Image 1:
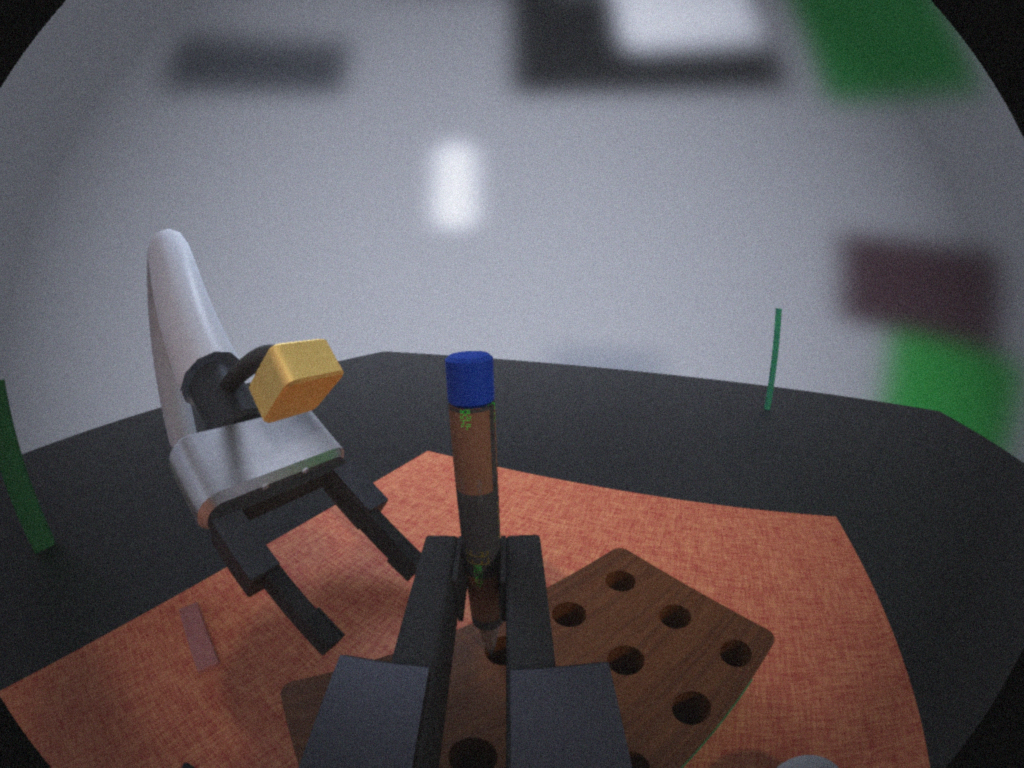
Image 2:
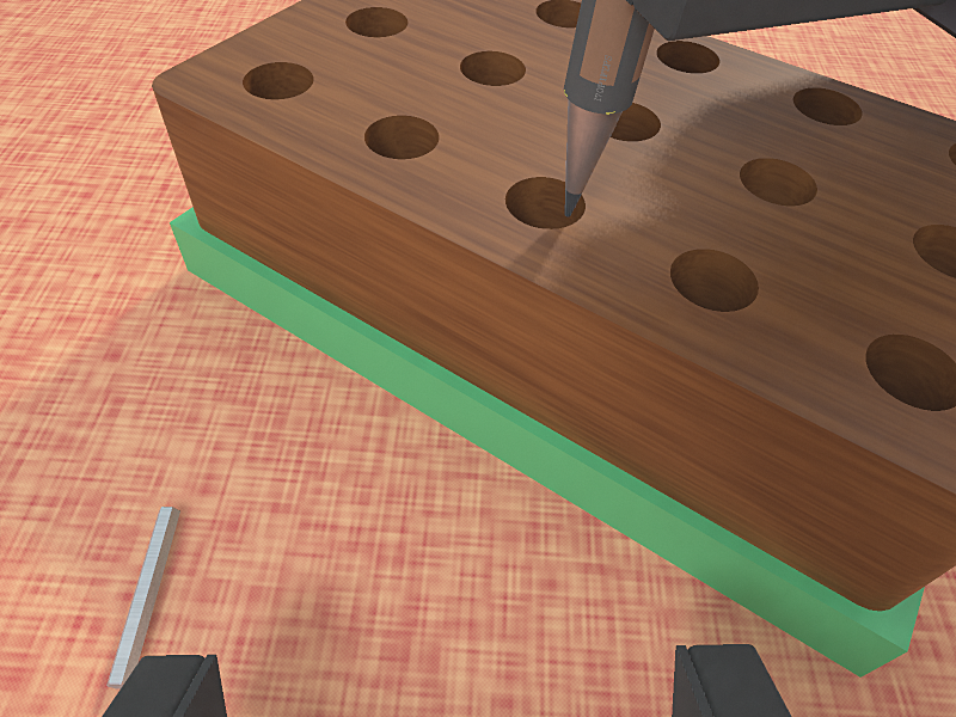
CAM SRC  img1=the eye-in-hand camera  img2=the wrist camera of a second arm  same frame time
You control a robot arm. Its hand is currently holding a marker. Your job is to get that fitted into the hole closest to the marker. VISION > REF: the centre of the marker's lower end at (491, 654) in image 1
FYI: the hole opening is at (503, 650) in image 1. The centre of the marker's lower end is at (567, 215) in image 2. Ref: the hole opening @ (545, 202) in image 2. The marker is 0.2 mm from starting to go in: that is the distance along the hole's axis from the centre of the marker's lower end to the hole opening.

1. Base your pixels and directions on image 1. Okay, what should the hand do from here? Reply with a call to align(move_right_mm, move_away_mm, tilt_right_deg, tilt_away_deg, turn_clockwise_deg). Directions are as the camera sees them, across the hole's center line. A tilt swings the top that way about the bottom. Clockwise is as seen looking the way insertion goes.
align(5.4, 2.3, 2, 2, 0)
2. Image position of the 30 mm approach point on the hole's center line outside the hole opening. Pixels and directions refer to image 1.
(504, 608)
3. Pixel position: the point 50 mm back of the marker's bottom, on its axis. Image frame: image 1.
(484, 579)
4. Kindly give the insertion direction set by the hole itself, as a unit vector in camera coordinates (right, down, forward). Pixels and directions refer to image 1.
[0.00, 0.97, 0.25]
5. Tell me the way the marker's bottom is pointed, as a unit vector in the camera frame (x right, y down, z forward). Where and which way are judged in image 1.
[0.03, 0.96, 0.29]
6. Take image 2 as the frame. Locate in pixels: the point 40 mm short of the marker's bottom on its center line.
(616, 22)
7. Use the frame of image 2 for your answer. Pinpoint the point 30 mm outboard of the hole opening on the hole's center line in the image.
(566, 65)
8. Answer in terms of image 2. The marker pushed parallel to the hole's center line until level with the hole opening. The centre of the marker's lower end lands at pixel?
(567, 215)
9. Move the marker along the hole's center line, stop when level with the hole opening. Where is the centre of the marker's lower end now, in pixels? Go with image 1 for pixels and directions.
(491, 654)
